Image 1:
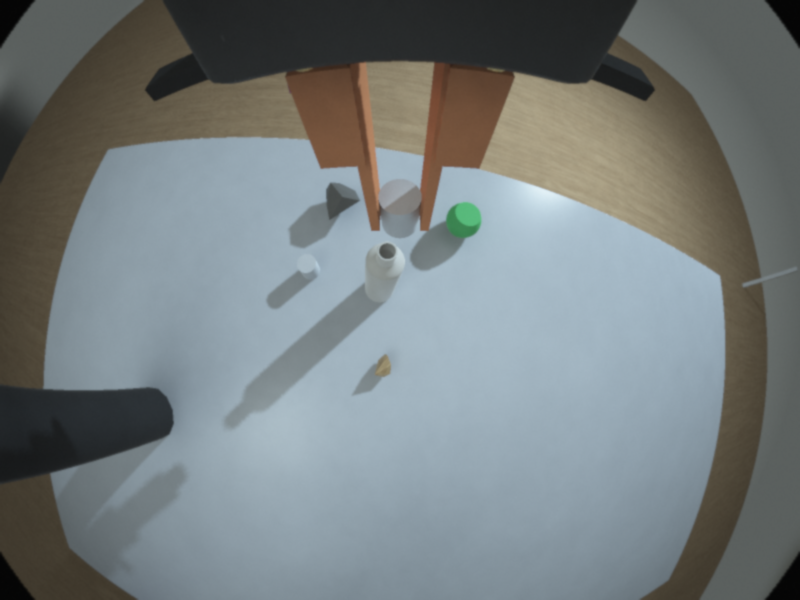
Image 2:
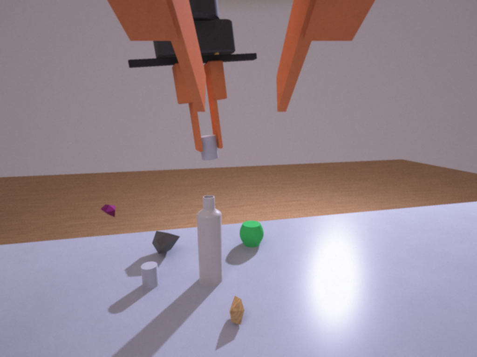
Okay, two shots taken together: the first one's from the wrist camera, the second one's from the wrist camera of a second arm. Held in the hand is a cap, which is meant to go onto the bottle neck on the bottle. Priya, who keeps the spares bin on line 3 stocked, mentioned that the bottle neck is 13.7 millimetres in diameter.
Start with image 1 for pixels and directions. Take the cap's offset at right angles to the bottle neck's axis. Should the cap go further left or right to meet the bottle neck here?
left
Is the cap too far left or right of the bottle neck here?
right
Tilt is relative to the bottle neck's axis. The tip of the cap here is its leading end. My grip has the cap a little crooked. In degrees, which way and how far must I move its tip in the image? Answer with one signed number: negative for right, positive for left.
7°
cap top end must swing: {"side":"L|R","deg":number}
{"side":"R","deg":7}
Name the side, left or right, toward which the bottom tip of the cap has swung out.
right
